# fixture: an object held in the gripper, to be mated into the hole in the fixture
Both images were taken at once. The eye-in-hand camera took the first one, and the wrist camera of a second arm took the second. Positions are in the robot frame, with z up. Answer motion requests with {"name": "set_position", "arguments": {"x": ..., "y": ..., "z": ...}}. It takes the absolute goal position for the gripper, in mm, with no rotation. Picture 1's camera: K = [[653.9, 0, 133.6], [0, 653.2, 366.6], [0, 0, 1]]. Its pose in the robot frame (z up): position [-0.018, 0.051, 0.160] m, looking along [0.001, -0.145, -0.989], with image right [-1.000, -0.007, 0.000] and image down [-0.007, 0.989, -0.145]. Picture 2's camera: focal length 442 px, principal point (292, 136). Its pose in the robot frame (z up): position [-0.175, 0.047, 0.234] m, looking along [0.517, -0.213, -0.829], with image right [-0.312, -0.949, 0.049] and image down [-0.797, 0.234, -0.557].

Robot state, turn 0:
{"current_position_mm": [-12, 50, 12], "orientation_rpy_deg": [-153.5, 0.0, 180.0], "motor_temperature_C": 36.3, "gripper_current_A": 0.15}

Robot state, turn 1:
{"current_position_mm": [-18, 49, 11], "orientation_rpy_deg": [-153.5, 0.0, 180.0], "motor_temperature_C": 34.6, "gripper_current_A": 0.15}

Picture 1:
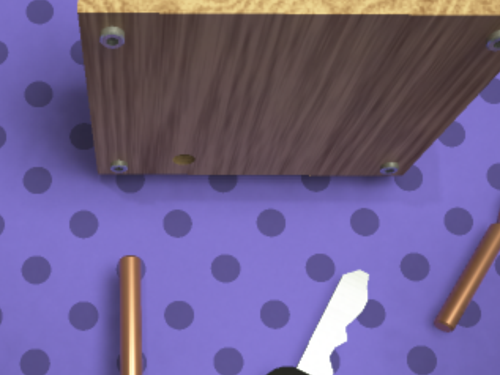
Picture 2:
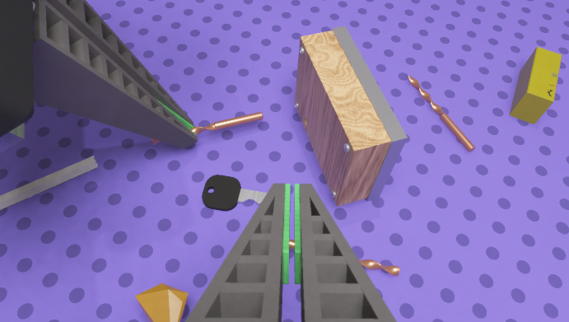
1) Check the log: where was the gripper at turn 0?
[-12, 50, 12]
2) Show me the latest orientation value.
[-153.5, 0.0, 180.0]
